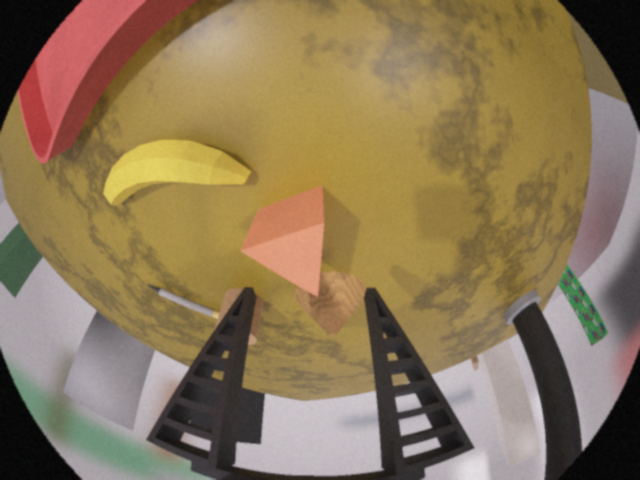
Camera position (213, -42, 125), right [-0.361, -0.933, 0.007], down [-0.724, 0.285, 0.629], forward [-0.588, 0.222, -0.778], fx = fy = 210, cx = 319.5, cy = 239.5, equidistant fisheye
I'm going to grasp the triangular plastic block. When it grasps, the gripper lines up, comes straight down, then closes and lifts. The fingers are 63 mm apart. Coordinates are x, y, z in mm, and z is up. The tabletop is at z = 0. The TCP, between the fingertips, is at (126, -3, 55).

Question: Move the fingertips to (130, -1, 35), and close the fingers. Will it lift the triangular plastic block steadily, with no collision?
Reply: Yes
